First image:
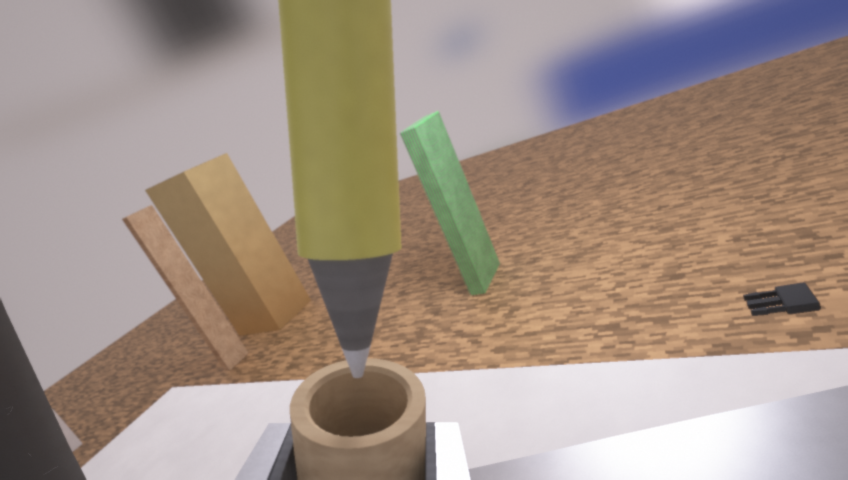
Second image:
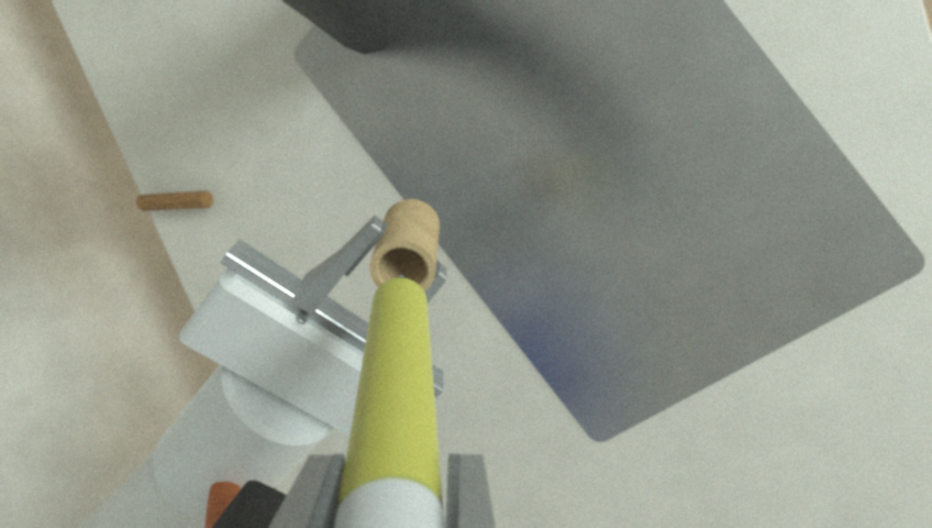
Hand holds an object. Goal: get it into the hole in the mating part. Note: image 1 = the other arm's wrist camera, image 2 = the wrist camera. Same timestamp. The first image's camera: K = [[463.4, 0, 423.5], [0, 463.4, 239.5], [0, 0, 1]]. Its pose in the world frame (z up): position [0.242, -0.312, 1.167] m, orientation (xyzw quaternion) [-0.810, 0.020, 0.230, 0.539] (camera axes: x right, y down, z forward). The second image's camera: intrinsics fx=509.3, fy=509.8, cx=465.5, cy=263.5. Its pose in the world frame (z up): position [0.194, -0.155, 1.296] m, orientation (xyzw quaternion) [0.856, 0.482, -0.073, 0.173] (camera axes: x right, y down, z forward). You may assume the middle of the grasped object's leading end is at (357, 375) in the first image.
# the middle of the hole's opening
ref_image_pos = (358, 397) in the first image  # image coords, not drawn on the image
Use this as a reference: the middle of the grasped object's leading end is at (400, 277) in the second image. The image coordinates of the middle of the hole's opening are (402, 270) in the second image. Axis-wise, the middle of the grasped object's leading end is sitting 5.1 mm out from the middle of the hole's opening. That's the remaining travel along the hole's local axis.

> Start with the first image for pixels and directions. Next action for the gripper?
Swing the object's tail end 11° nearer to the camera, pivoting on its leading end. Then push it straight in.
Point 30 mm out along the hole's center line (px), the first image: (350, 251)
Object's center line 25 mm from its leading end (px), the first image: (350, 244)
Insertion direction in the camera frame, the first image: [0.00, 0.94, 0.34]
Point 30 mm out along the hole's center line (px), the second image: (393, 314)
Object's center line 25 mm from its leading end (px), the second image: (399, 304)
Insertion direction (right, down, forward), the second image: [-0.01, -0.49, 0.87]
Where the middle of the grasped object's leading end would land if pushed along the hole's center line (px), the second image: (402, 270)
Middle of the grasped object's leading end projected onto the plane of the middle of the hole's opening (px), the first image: (359, 397)
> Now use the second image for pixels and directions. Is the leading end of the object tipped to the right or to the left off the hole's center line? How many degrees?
3° left
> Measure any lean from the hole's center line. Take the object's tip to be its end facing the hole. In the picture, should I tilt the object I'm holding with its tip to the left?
No
